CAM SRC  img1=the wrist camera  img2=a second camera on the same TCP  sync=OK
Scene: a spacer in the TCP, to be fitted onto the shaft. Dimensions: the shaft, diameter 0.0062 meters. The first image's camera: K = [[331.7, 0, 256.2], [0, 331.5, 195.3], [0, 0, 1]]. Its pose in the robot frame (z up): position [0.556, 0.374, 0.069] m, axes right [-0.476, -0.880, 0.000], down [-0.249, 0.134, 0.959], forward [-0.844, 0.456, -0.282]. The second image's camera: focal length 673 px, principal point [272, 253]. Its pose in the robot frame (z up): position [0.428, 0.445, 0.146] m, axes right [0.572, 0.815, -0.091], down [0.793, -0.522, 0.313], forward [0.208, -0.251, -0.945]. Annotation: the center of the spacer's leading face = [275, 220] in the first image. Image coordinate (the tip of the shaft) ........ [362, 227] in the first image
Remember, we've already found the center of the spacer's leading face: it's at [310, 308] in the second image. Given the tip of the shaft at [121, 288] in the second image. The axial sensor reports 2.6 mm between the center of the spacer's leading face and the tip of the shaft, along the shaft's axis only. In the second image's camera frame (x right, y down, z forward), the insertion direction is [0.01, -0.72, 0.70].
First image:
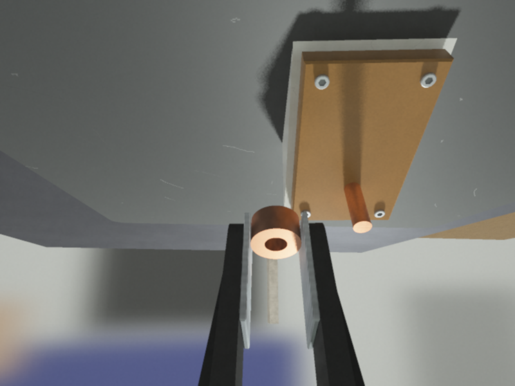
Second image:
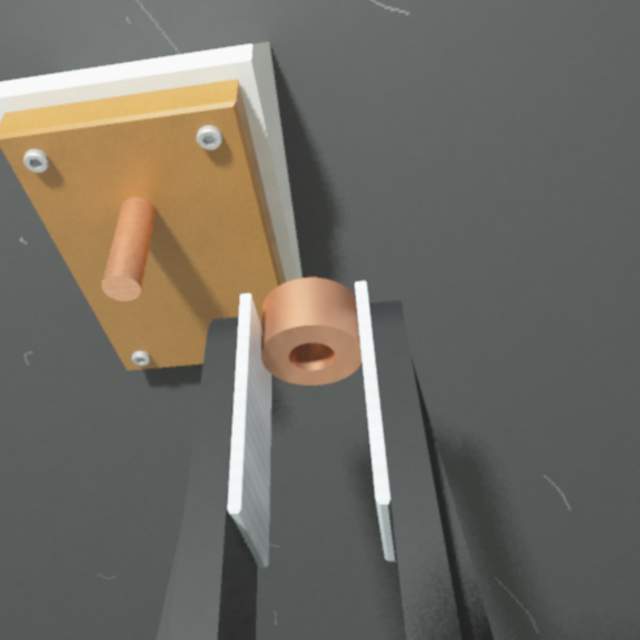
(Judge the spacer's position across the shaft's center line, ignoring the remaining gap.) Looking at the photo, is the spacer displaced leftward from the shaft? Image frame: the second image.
No

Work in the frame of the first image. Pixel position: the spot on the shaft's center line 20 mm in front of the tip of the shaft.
[376, 279]

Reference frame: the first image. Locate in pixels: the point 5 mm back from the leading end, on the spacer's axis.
[275, 233]

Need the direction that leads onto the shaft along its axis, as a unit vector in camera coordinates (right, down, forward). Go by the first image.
[0.01, -0.72, 0.70]

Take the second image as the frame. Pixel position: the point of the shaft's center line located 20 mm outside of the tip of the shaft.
[97, 395]

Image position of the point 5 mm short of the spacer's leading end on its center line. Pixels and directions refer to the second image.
[311, 333]

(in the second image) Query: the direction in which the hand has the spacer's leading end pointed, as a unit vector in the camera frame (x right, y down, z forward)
[0.01, -0.72, 0.70]

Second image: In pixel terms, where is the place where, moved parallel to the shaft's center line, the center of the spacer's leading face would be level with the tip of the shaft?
[310, 296]

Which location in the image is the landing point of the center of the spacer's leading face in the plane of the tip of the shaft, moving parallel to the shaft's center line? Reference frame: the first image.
[275, 214]
